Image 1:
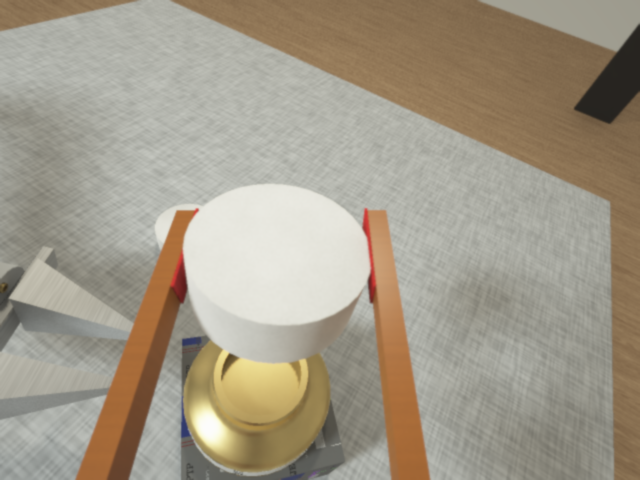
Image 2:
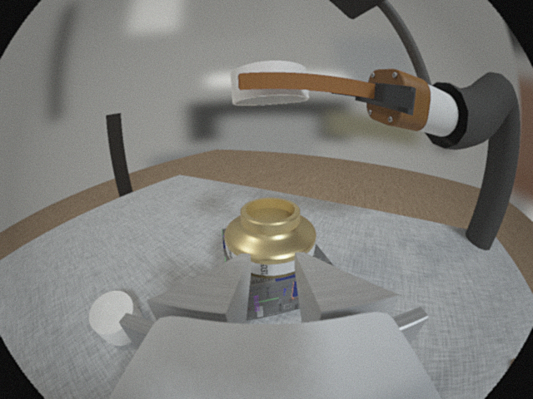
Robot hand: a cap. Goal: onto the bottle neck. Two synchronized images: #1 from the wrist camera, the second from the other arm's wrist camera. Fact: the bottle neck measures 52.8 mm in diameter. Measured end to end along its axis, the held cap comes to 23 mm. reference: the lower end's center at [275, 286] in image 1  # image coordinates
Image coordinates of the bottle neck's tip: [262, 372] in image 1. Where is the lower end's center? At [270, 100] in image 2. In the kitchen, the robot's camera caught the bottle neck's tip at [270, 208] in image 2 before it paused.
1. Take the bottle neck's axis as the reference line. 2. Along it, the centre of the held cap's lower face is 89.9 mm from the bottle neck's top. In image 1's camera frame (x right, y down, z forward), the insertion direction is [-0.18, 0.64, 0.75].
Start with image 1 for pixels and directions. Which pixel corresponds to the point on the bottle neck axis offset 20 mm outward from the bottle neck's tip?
[264, 358]

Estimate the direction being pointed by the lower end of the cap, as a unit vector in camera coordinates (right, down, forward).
[-0.18, 0.68, 0.71]

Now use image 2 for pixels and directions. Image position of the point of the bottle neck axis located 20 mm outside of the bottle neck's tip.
[270, 187]

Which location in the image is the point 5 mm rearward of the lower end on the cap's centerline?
[270, 94]

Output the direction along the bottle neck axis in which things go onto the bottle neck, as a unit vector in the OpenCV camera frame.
[0.02, 0.92, 0.38]

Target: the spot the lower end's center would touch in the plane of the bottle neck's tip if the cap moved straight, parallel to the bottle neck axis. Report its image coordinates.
[271, 208]

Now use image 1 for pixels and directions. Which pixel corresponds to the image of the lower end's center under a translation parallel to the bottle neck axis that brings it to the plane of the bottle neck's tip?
[261, 374]

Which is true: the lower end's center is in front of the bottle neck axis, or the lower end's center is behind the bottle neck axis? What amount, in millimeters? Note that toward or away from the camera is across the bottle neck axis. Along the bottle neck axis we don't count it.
1.4 mm in front

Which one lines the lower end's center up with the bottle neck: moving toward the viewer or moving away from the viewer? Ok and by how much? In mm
1.4 mm away

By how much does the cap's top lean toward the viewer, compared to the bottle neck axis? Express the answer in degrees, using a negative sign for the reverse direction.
-3
